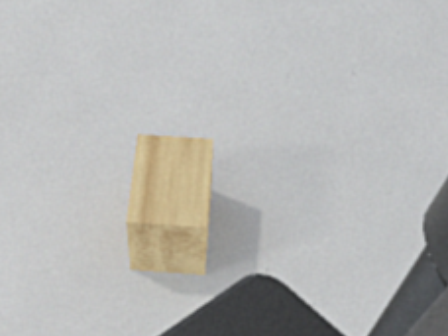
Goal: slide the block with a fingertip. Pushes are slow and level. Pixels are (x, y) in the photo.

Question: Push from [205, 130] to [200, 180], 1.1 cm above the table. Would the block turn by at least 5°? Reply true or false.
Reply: true
